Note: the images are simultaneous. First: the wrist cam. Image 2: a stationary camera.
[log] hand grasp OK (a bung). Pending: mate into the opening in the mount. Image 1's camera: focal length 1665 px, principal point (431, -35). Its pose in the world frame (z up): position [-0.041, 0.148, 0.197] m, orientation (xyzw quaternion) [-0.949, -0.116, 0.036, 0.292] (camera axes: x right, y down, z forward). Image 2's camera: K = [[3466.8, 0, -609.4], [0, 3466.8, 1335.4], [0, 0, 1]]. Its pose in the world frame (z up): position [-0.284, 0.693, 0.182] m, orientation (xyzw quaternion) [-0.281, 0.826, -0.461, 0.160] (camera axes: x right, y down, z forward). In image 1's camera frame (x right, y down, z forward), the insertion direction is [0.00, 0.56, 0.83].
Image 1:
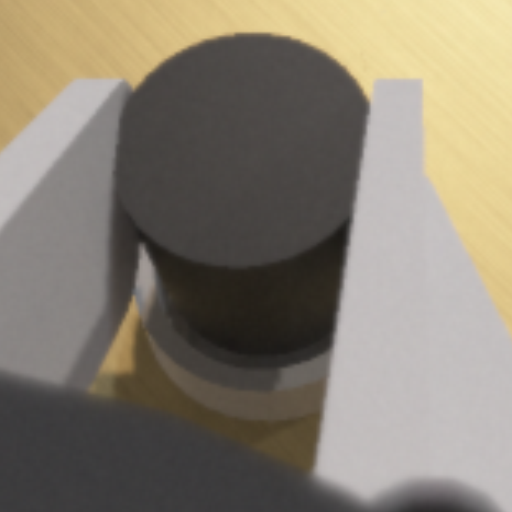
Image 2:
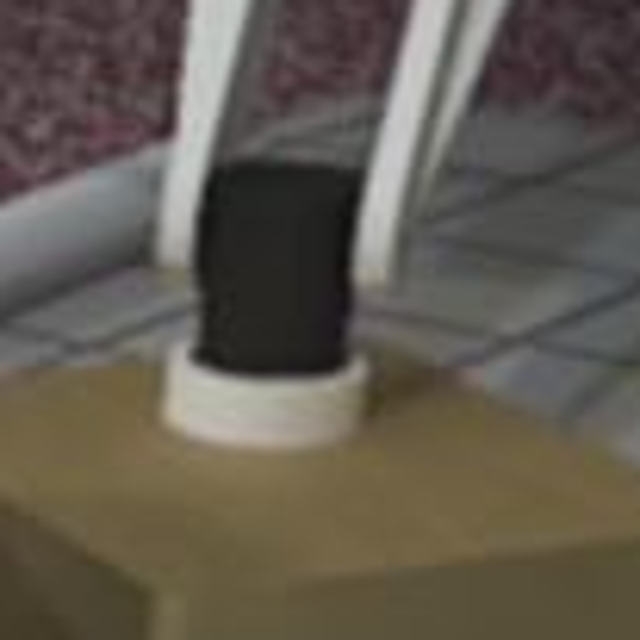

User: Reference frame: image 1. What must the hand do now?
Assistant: It's lined up and straight, so slide it straight in.

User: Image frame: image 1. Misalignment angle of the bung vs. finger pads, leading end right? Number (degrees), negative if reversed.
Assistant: 0

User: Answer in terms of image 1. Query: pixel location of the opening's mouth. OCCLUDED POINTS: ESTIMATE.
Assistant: (267, 261)

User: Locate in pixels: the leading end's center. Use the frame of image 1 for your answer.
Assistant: (267, 260)

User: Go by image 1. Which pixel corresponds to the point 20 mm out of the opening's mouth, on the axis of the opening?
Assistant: (250, 173)

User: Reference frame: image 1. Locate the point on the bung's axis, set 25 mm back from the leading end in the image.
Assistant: (245, 147)

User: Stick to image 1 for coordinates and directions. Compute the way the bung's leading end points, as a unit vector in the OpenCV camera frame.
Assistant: [0.00, 0.56, 0.83]

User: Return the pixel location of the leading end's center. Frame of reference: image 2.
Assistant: (269, 358)

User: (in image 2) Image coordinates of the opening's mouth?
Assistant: (269, 359)

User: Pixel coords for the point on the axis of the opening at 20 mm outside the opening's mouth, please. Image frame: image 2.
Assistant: (286, 220)

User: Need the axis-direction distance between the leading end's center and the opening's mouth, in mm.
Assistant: 0.1 mm

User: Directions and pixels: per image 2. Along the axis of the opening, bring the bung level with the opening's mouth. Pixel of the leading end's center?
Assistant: (269, 359)

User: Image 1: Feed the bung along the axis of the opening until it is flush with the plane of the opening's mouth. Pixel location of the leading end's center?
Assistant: (267, 261)
